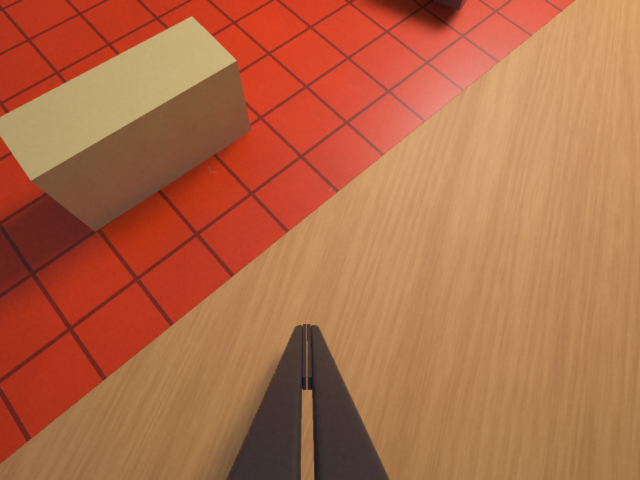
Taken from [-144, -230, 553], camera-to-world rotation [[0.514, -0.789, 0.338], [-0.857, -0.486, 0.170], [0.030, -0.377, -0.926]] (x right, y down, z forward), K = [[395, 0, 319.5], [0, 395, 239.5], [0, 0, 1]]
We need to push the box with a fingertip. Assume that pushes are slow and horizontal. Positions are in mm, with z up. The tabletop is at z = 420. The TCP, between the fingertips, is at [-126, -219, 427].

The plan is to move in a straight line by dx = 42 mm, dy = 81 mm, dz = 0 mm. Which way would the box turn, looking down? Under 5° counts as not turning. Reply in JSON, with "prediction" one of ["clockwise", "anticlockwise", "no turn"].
{"prediction": "anticlockwise"}

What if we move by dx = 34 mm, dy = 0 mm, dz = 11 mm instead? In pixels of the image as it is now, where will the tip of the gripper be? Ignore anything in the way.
[364, 229]
